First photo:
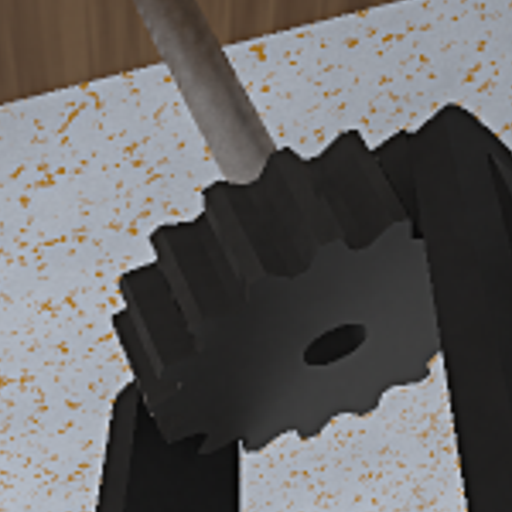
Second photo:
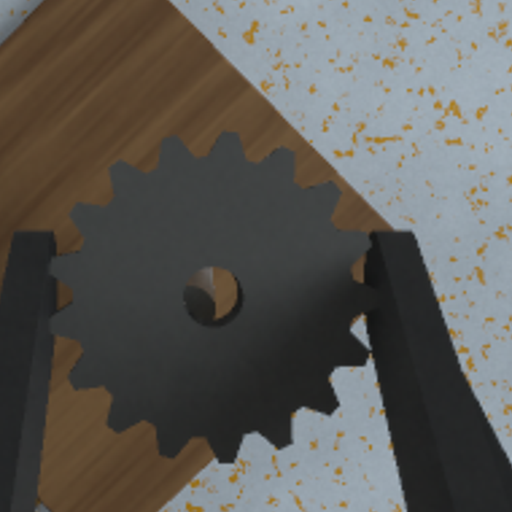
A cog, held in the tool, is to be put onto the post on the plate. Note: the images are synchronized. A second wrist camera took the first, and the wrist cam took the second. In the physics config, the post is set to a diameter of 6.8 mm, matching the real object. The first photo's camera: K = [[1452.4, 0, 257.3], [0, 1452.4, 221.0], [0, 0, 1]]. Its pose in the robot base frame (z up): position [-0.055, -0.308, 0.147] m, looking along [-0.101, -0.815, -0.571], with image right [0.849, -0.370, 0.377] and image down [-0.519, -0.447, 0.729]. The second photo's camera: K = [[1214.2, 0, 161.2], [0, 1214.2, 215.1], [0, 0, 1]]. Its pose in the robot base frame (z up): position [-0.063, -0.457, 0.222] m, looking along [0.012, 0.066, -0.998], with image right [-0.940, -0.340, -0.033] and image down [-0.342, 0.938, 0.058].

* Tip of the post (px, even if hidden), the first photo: (280, 219)
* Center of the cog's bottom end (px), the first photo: (290, 258)
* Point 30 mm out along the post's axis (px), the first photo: (402, 448)
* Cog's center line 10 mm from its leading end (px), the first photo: (328, 332)
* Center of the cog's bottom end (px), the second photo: (209, 291)
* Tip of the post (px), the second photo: (190, 310)
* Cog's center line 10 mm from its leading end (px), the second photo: (212, 296)
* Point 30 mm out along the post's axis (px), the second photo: (187, 347)
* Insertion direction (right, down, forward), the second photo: [0.03, -0.06, 1.00]
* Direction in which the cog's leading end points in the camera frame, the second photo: [0.00, 0.00, 1.00]
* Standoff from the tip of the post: 3 mm
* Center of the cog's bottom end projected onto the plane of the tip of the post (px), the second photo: (209, 289)
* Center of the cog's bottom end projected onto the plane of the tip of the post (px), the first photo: (281, 241)
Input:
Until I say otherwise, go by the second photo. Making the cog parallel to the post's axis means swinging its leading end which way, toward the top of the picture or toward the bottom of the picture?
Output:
Up
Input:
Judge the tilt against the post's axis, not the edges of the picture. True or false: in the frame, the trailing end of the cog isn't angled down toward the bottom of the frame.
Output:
True
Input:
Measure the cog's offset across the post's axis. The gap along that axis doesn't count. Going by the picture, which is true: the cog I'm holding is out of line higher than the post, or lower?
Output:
higher
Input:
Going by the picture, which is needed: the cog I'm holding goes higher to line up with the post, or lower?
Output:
lower
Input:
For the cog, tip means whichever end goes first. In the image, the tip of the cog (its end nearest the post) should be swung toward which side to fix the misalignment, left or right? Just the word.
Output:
right
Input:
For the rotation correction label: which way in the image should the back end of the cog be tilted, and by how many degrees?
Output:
Left, 2°
